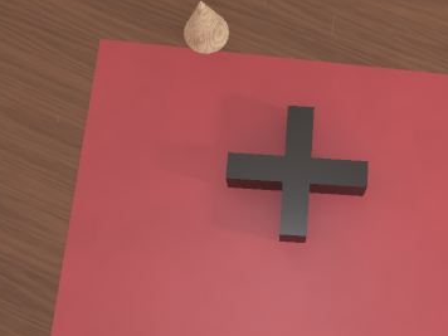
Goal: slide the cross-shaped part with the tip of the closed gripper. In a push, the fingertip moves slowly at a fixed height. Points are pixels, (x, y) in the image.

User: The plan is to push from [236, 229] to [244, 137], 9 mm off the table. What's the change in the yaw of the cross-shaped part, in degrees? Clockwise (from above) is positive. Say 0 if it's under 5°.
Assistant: 41

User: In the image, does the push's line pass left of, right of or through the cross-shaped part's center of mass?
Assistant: Left of it

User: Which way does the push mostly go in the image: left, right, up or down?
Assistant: up
